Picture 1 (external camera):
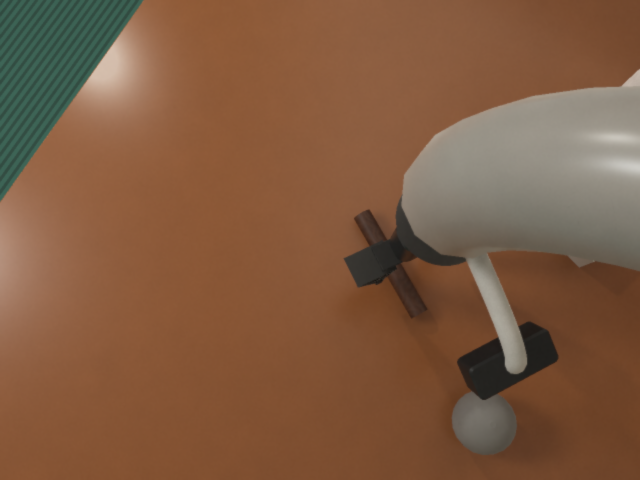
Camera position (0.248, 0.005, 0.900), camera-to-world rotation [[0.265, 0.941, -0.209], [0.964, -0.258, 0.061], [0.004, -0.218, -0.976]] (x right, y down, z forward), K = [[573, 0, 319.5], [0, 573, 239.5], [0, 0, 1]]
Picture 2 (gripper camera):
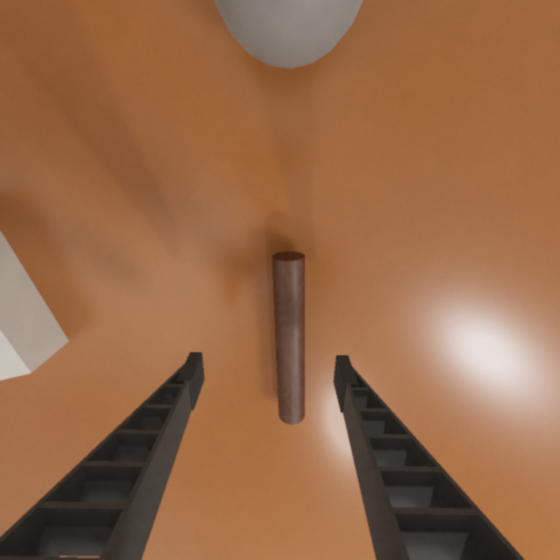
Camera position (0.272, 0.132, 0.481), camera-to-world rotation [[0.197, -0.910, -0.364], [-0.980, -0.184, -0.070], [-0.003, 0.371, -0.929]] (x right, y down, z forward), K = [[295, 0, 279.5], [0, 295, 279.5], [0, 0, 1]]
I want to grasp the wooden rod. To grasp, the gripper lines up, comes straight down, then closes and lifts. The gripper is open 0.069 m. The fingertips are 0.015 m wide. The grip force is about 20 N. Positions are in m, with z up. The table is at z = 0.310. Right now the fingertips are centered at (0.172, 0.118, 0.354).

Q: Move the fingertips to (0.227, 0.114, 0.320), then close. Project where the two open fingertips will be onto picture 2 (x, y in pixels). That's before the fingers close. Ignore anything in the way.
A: (235, 251) and (357, 253)

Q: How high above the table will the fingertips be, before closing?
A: 0.010 m

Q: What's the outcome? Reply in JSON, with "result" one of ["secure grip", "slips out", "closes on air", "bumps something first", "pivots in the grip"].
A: {"result": "secure grip"}

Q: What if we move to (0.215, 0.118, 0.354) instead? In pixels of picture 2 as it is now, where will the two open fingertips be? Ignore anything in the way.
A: (212, 294) and (358, 297)

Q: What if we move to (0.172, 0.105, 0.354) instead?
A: (227, 370) and (357, 372)
